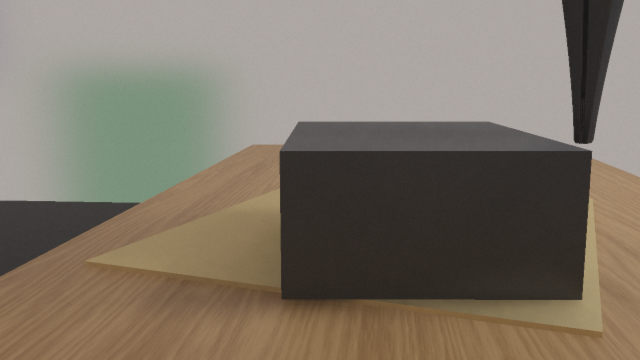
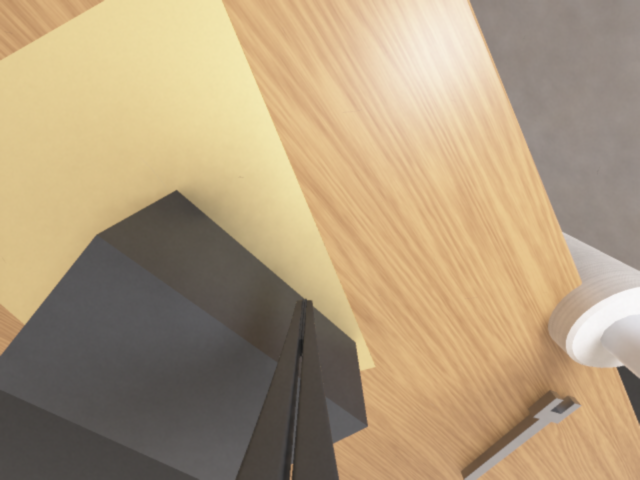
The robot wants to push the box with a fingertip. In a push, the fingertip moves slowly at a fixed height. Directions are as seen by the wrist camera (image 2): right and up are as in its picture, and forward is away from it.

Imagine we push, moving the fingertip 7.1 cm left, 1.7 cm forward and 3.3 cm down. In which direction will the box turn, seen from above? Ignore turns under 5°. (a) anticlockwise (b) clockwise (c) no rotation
a

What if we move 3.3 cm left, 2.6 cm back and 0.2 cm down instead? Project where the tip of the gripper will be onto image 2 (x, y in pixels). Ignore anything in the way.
(229, 324)

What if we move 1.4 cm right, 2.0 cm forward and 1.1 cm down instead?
(329, 316)
